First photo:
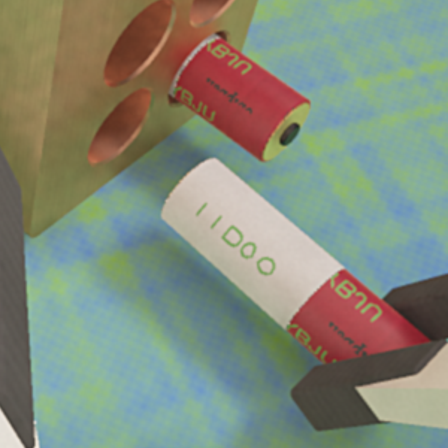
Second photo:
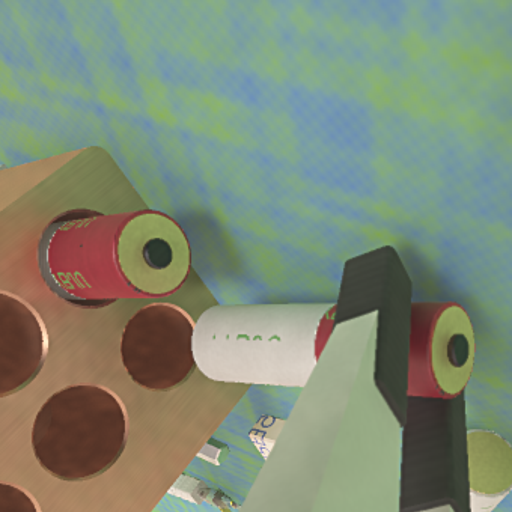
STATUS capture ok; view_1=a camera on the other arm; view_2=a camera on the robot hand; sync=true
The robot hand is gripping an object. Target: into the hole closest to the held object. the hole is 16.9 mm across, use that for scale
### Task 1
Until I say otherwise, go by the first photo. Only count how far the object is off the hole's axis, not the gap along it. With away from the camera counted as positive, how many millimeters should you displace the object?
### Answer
-1.6 mm

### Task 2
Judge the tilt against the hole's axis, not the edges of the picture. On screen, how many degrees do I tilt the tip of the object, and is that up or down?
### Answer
3°, down

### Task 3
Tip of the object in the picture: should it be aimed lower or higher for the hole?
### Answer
lower

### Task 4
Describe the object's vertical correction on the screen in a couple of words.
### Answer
Move it up
